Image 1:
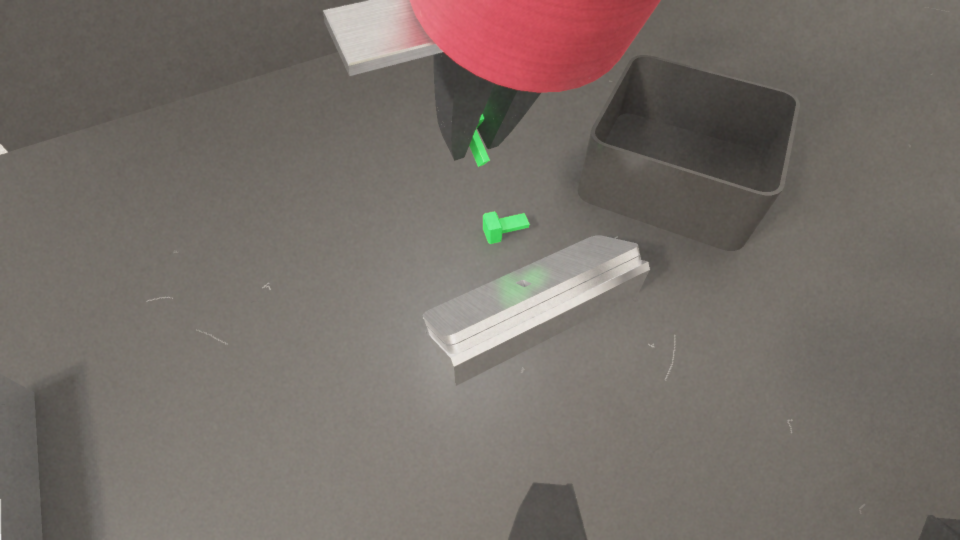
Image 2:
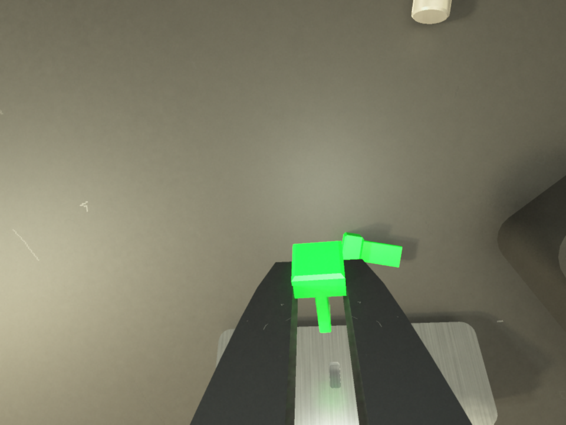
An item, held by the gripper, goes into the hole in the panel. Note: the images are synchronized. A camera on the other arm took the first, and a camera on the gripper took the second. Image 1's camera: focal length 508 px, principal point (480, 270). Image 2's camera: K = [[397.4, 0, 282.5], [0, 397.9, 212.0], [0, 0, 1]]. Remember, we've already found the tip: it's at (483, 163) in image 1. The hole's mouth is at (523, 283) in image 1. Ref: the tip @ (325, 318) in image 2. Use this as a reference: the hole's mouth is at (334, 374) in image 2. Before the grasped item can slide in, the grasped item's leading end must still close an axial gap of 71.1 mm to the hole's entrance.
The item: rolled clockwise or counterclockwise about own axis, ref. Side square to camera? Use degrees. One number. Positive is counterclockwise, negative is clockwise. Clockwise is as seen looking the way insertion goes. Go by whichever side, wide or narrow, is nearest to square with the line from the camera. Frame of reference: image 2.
-4

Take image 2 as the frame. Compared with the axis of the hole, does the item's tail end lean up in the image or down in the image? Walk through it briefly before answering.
Tip at (325, 318)
20 mm back along its center line: (319, 277)
If it were straight, that would be at (322, 293)
The difference has a component of 16.5 px up in the image
At about 3.19 px/mm, that's 16.5 / 3.19 = 5.2 mm
Its tail end leans asin(5.2 / 20) = 15° that way, so its tip points down in the image
Answer: up

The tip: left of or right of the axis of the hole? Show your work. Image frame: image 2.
Tip at (325, 318), hole at (334, 374)
Gap along the axis ≈ 71.1 mm
Pushed straight in, it lands at (330, 373)
Its miss has a component of 4.0 px left
Scale that way ≈ 2.15 px/mm
Offset = 4.0 / 2.15 = 1.9 mm
Answer: left
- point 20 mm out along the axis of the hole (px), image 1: (513, 251)
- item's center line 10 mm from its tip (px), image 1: (476, 145)
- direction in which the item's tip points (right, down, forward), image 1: [0.41, 0.91, 0.08]
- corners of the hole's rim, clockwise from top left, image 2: (328, 362), (339, 361), (341, 388), (330, 388)
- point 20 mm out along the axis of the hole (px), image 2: (333, 363)
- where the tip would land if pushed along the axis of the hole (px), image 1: (520, 284)
